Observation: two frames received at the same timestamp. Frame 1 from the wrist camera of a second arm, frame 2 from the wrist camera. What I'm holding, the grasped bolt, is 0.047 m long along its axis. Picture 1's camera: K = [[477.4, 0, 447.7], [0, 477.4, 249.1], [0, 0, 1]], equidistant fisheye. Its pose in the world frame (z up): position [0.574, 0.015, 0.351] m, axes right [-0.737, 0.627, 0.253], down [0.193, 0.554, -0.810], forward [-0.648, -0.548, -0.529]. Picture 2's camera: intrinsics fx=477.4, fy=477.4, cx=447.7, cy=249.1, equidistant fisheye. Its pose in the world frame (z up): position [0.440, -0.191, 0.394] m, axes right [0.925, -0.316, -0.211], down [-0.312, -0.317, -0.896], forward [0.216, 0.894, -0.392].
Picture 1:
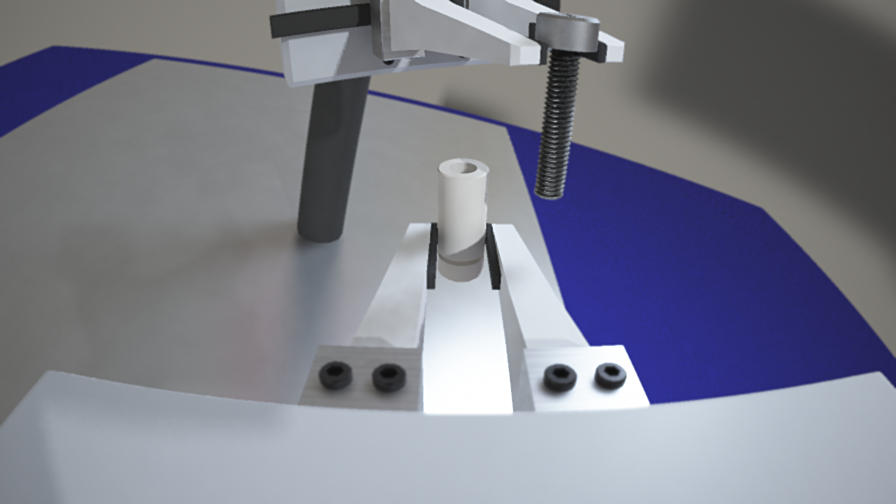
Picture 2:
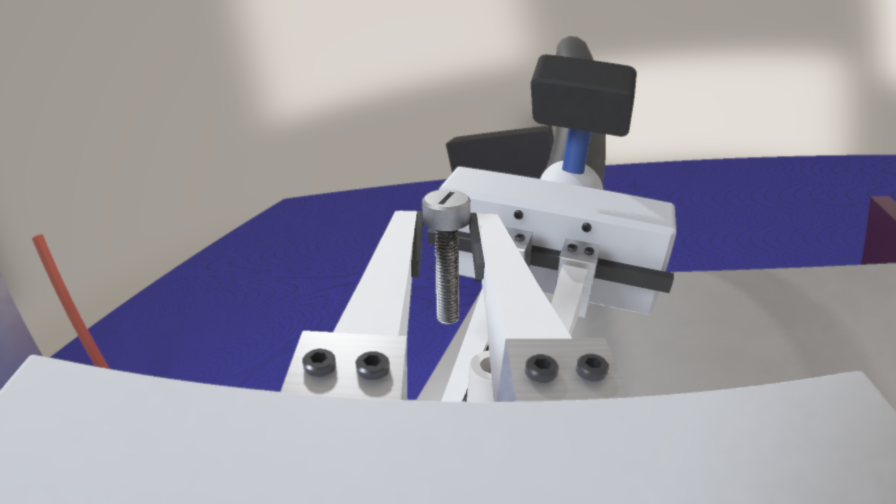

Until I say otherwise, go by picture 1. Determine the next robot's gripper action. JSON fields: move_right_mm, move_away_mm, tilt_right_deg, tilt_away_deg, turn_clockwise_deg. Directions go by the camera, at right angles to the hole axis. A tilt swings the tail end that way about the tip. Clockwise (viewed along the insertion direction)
{"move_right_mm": -24.5, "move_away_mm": 14.6, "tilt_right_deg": -1, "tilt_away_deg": -2, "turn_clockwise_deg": 0}
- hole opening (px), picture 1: [463, 167]
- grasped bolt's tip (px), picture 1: [548, 193]
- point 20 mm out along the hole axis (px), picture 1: [464, 103]
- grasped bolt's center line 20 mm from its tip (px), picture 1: [557, 122]
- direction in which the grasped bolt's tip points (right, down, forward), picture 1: [-0.03, 0.85, 0.53]
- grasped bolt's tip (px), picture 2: [448, 317]
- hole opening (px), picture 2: [493, 364]
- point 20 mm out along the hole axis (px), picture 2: [497, 315]
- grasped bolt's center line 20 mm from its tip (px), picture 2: [447, 271]
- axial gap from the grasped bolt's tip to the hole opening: 0.7 mm
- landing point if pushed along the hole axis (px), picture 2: [448, 319]
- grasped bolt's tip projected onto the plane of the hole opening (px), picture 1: [548, 195]
